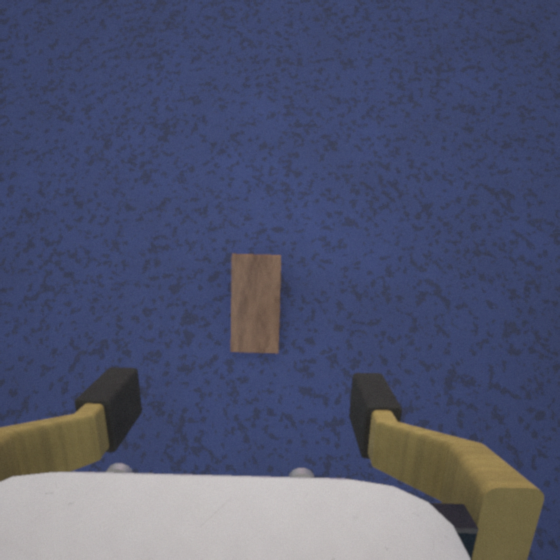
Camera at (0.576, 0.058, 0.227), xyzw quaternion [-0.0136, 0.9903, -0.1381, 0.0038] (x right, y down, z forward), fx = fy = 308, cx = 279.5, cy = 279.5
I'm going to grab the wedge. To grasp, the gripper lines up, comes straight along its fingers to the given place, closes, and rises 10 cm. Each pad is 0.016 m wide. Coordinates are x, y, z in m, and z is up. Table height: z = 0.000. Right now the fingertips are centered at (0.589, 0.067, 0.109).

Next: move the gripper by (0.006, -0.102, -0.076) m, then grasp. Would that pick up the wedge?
No.

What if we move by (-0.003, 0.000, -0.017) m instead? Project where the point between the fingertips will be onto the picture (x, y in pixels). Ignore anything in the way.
(257, 390)

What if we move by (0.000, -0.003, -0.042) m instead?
(255, 379)

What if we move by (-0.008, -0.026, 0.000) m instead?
(269, 322)

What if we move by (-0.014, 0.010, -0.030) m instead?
(283, 413)

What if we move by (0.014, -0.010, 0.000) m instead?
(208, 362)

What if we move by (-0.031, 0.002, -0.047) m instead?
(317, 391)

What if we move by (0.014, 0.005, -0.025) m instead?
(219, 400)

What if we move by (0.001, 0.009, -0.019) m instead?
(246, 413)
